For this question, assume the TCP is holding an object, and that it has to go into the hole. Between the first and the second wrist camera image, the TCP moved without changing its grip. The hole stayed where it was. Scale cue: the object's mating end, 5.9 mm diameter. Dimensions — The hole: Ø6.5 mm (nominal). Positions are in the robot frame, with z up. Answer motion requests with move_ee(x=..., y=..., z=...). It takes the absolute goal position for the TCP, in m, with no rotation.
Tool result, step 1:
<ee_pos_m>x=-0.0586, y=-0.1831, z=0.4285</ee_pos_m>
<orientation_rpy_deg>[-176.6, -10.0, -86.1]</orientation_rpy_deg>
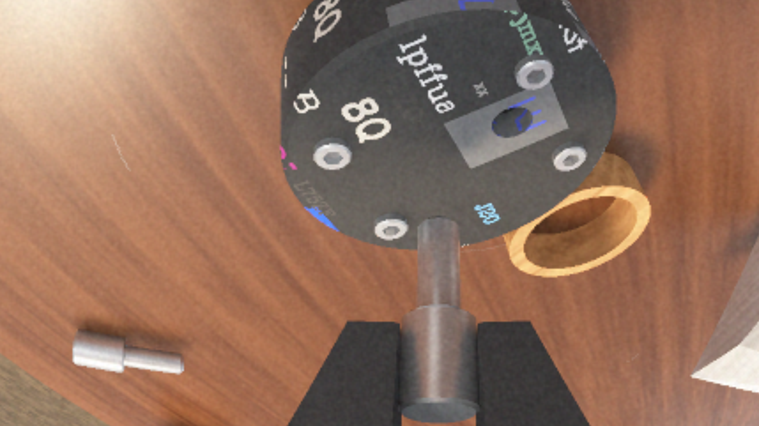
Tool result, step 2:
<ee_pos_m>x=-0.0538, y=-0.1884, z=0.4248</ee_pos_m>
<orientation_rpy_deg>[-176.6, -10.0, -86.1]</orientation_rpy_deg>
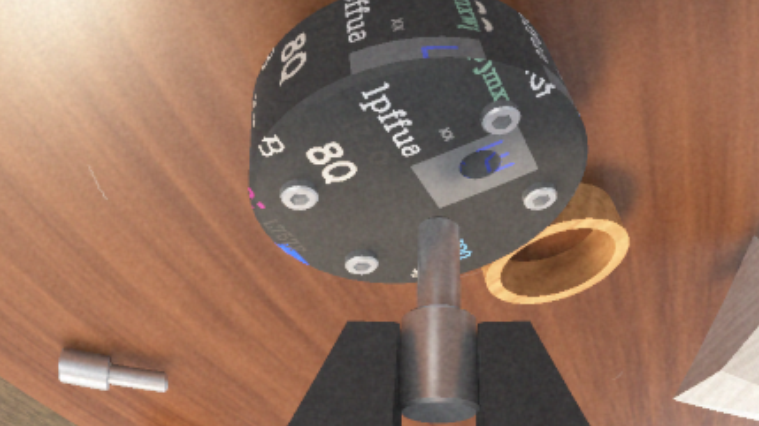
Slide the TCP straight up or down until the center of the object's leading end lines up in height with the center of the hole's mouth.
move_ee(x=-0.0538, y=-0.1884, z=0.4179)
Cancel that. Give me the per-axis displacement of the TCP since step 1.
x=0.0048, y=-0.0053, z=-0.0037
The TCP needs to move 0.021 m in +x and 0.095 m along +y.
move_ee(x=-0.0328, y=-0.0934, z=0.4248)
